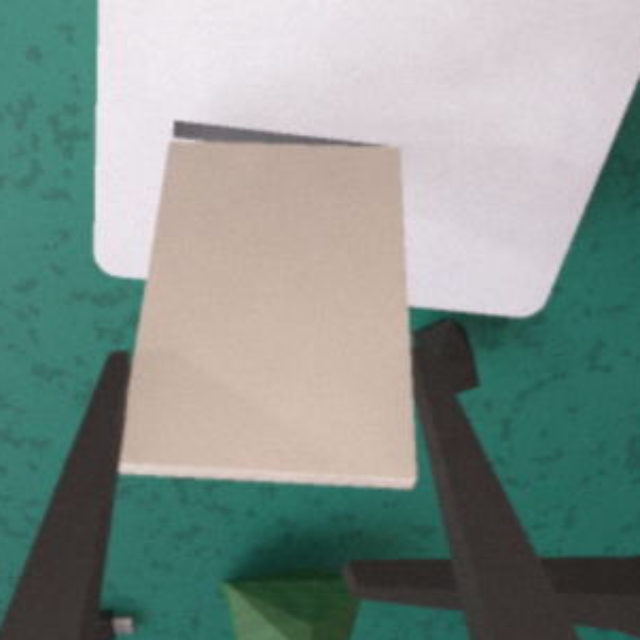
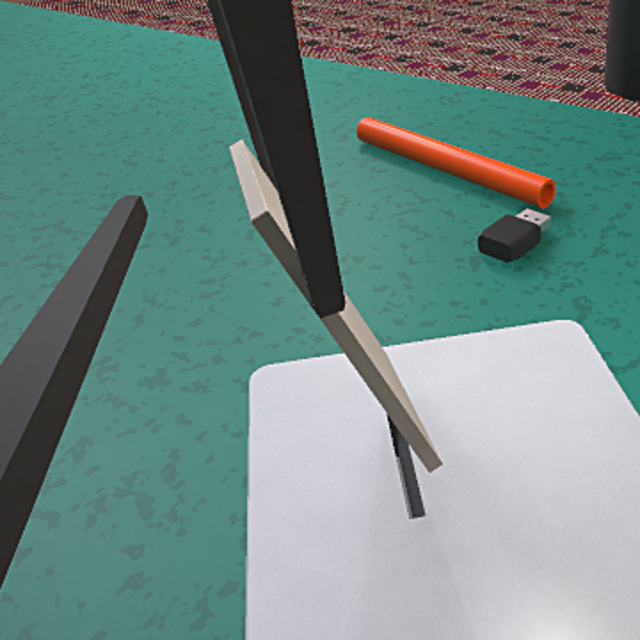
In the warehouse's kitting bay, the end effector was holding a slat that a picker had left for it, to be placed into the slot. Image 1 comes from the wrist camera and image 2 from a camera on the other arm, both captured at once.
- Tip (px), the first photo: (283, 149)
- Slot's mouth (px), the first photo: (281, 141)
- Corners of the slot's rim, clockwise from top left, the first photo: (173, 120), (389, 145), (385, 162), (172, 137)
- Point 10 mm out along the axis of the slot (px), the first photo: (284, 160)
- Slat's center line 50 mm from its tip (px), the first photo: (269, 391)
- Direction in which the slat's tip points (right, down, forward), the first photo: [0.07, -0.86, 0.51]
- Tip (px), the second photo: (406, 407)
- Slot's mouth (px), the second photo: (400, 442)
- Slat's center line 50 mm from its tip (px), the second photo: (285, 233)
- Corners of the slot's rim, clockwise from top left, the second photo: (379, 383), (393, 381), (426, 516), (409, 519)
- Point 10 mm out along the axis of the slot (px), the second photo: (398, 408)
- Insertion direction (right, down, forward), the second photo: [0.02, 0.88, 0.47]
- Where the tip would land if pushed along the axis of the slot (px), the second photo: (408, 439)
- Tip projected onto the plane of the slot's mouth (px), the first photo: (280, 132)
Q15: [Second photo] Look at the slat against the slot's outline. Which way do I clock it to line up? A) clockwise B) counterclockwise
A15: A
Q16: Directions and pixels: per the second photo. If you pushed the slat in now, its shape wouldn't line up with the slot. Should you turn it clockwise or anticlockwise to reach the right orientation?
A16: Turn it clockwise.
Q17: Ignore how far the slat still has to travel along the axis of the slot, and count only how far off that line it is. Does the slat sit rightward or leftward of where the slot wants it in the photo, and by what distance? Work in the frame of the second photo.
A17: Rightward, 1.7 mm
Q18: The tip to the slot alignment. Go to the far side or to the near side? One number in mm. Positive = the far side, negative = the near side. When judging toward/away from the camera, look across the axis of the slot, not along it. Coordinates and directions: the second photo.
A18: -0.7
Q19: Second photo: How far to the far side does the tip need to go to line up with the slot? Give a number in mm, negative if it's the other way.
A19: -0.7
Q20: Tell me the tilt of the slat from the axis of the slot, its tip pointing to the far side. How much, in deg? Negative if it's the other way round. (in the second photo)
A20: 1
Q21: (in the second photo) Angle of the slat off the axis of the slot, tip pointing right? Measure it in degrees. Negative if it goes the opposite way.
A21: 24
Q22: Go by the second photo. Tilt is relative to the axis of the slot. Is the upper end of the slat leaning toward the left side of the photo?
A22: Yes
